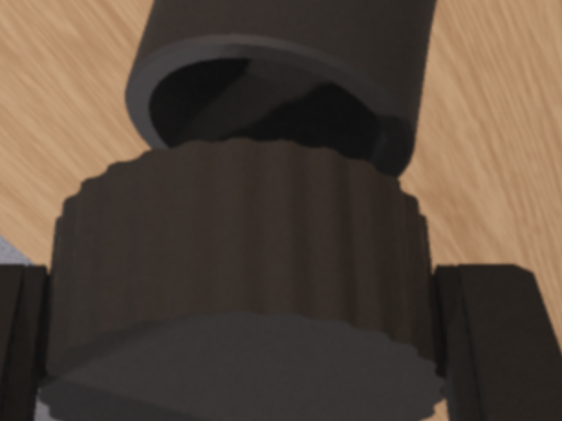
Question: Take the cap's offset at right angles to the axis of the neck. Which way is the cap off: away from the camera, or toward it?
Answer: away
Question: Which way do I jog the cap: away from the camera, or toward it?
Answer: toward
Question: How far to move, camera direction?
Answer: 1.0 mm toward the camera.
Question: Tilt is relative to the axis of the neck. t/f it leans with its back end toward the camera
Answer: true
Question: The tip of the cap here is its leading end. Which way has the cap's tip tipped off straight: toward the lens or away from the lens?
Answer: Away from the lens, by 2°.
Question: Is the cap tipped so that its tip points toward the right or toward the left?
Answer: Its tip points toward the left.
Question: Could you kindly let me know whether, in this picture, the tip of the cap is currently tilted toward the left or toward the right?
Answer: The tip is tilted toward the left.
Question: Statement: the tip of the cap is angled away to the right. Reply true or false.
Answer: false
